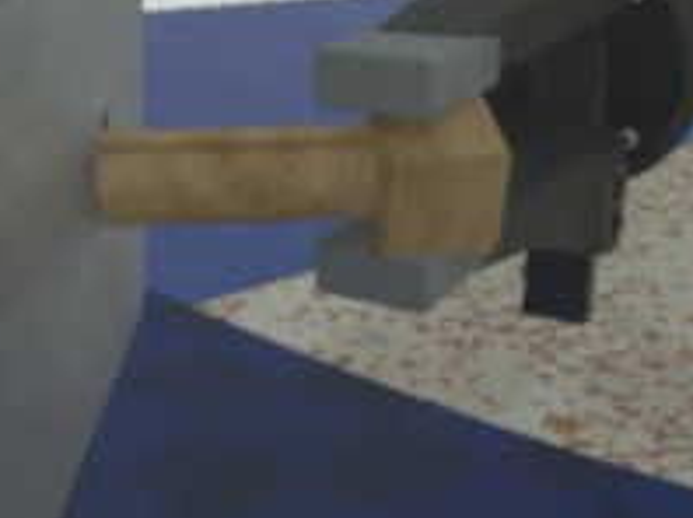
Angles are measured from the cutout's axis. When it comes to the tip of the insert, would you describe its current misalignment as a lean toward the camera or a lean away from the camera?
Toward
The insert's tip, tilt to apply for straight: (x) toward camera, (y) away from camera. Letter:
y
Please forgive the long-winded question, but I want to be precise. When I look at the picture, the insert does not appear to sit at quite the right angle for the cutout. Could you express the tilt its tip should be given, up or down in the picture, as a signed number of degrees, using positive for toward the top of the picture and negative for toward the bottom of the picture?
+4°
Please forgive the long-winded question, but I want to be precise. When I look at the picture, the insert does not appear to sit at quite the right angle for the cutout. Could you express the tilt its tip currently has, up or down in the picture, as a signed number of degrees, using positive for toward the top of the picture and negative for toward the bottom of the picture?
-4°
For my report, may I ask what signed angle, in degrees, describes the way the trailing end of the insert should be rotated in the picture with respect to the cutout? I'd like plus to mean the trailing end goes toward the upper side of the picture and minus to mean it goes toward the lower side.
-4°
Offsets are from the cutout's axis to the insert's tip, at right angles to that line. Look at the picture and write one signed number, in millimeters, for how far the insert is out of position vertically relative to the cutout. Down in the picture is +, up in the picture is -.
+2 mm
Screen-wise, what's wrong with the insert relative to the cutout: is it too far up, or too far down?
It's too far down on the screen.
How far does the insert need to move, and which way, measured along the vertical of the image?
2 mm toward the top
